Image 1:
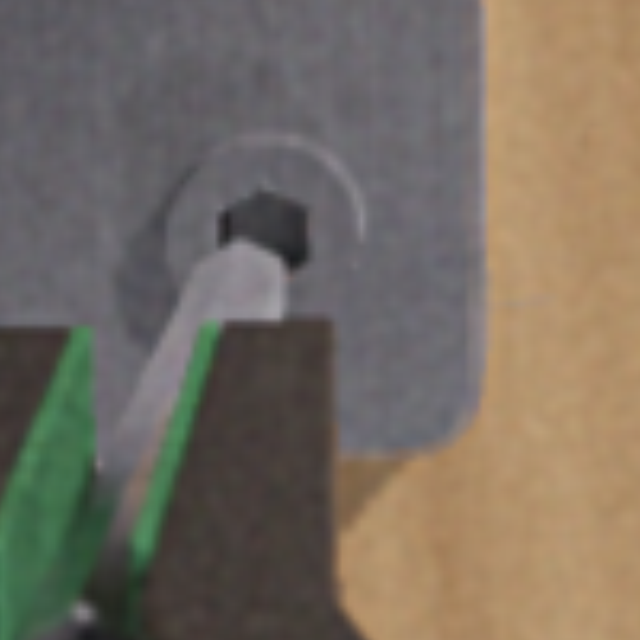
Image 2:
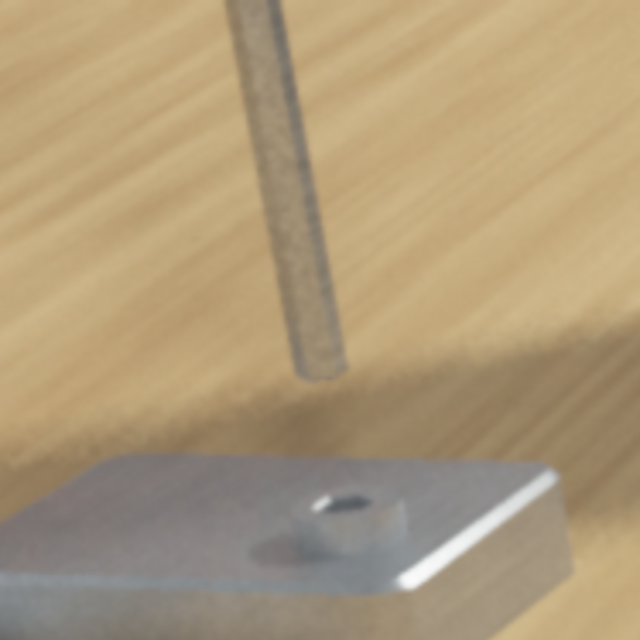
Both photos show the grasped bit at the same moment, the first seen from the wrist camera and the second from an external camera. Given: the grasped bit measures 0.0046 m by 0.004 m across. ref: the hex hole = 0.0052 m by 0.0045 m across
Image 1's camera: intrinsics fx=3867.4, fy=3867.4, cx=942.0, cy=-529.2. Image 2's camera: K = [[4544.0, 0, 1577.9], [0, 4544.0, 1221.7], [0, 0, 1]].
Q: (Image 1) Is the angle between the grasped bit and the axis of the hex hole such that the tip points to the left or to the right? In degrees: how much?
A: 0 deg

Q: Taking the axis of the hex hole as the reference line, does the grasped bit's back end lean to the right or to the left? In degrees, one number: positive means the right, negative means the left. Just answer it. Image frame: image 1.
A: 0

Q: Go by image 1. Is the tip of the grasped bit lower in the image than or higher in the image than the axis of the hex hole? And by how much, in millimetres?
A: 0.2 mm higher
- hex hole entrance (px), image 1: (263, 239)
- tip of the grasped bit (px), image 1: (241, 285)
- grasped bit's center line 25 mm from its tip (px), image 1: (185, 418)
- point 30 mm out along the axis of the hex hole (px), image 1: (200, 384)
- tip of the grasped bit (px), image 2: (322, 374)
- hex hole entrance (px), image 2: (345, 503)
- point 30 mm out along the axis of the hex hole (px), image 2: (281, 165)
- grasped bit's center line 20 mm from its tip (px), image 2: (279, 146)
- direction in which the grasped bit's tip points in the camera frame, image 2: [0.05, 0.89, 0.46]
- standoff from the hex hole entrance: 11.6 mm
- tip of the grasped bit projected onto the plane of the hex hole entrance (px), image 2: (346, 502)
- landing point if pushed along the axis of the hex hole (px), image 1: (263, 234)
